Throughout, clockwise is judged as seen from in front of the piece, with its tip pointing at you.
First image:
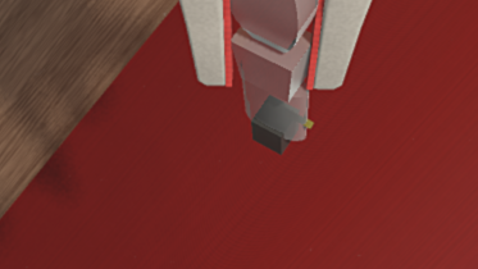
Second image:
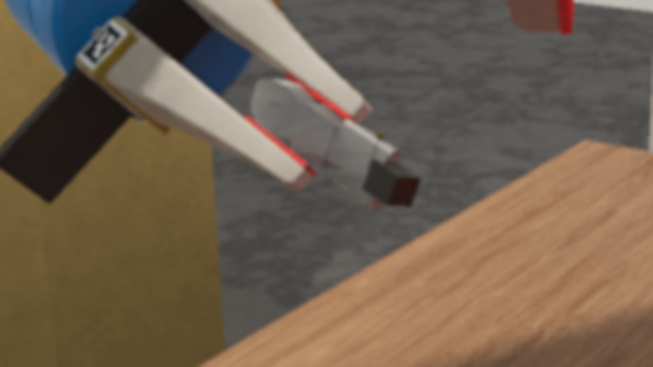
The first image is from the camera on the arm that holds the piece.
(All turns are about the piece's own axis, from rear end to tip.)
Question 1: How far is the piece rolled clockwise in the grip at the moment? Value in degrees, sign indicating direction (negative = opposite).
-29
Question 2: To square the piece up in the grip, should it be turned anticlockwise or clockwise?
Clockwise
